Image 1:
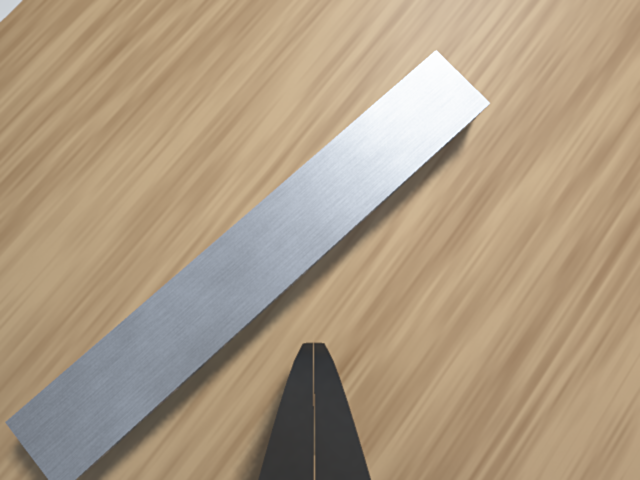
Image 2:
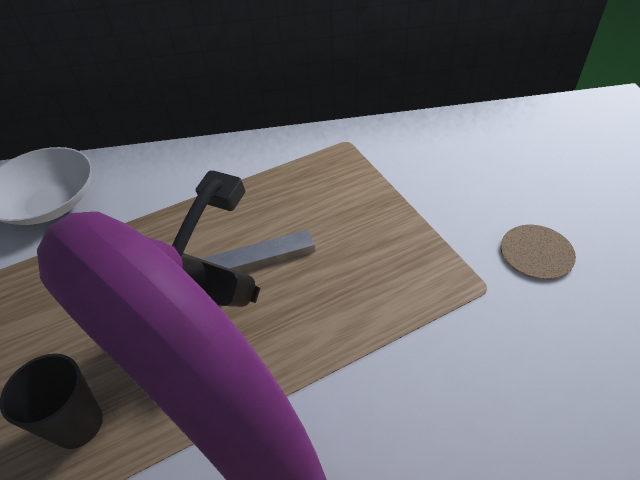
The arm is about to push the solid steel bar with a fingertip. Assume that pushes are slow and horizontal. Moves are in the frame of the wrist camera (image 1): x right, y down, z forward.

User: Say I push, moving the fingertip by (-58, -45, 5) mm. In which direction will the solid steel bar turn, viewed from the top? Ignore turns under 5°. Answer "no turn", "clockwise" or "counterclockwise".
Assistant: clockwise

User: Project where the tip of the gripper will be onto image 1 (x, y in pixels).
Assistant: (170, 231)

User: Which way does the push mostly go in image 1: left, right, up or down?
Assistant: left

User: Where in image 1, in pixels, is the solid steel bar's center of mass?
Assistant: (268, 252)

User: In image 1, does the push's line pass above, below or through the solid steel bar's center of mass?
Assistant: Below it

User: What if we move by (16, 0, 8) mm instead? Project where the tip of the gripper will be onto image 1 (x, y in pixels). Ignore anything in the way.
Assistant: (351, 340)

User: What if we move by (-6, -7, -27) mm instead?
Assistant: (291, 351)

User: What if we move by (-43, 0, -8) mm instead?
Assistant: (195, 353)
